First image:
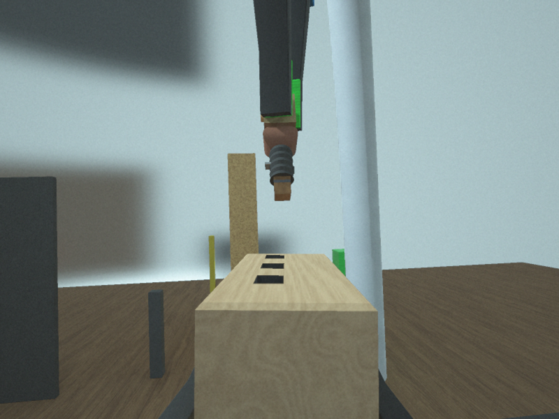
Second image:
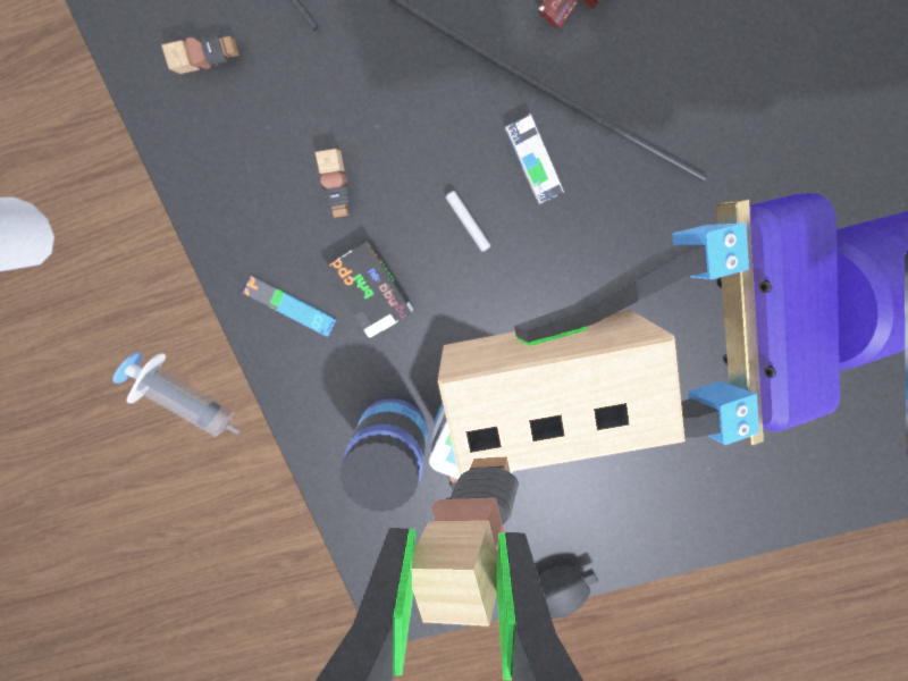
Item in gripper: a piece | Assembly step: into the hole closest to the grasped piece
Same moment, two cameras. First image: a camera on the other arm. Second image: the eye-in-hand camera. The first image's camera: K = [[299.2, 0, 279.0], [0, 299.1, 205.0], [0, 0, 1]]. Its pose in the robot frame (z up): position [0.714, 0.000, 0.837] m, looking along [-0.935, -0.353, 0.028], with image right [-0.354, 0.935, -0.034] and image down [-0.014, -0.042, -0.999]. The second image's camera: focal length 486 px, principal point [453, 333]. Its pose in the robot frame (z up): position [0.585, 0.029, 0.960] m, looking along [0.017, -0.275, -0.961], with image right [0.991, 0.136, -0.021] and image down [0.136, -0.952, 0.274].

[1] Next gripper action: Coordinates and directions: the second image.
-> Tilt the piece's rear end 15 deg right and 4 deg toward the camera, pivoting on its tip. Move the piece 2 mm left and 3 mm away from the camera. Then guide it straight in.
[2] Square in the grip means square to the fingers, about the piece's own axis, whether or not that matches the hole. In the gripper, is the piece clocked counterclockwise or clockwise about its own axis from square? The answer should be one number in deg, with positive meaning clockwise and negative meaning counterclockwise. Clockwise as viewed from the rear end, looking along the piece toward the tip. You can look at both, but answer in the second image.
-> -16
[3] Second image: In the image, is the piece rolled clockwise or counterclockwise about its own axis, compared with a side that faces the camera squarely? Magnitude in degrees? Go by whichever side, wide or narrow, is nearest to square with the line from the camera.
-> Counterclockwise, 29 deg
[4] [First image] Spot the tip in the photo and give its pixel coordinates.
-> [282, 197]
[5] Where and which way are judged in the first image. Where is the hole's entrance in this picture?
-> [274, 256]
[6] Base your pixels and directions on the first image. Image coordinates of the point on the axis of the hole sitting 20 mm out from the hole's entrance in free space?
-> [275, 207]
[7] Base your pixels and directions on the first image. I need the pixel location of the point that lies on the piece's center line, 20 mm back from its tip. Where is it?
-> [280, 152]
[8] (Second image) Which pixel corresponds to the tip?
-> [493, 467]
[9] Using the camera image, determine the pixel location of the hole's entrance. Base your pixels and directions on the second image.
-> [483, 439]
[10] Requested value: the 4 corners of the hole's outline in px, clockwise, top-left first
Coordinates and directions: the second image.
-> [465, 431], [497, 425], [501, 447], [470, 453]
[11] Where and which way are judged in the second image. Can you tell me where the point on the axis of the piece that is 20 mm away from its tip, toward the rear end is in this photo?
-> [475, 516]
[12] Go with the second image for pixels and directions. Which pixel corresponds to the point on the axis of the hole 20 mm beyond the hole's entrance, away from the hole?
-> [486, 471]
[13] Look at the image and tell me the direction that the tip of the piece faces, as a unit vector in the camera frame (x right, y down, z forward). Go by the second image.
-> [0.28, -0.32, 0.91]
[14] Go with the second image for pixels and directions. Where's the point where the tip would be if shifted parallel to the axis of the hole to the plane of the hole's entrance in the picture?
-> [489, 429]
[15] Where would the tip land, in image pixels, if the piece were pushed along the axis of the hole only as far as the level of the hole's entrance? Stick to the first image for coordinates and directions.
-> [282, 257]
